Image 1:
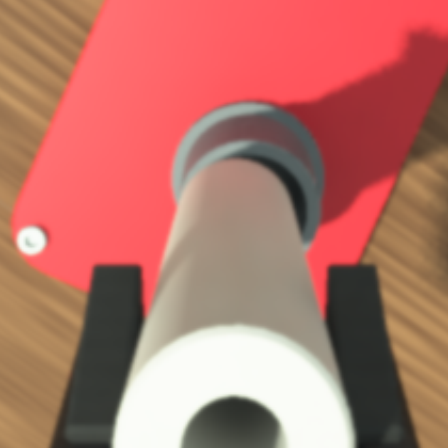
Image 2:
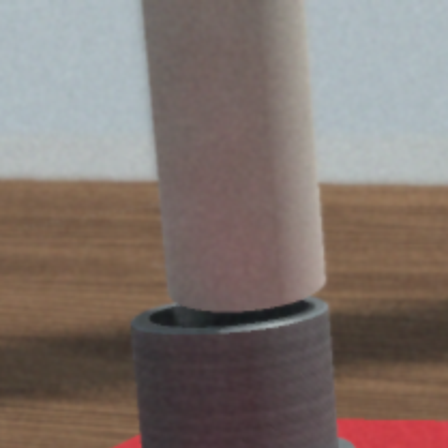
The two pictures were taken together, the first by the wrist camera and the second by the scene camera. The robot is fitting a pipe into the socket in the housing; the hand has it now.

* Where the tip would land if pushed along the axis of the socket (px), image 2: (248, 310)
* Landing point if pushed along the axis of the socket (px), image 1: (235, 211)
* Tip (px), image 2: (246, 285)
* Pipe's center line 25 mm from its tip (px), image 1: (235, 250)
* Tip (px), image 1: (235, 217)
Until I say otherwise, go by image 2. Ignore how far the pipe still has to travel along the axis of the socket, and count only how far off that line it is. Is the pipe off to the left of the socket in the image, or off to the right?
It's off to the right.
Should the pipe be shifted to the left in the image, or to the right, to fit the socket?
It should be shifted to the left.
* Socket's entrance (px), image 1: (249, 211)
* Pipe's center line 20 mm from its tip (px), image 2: (233, 125)
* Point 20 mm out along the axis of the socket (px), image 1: (251, 255)
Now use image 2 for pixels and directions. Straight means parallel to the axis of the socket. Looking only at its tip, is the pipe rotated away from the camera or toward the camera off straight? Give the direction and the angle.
Away from the camera, 9°
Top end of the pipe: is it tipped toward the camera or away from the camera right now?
toward
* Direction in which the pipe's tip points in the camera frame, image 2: [0.11, 0.91, 0.40]
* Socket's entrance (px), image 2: (228, 311)
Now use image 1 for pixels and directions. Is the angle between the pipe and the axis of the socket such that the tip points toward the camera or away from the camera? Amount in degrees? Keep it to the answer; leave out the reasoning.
9 degrees away
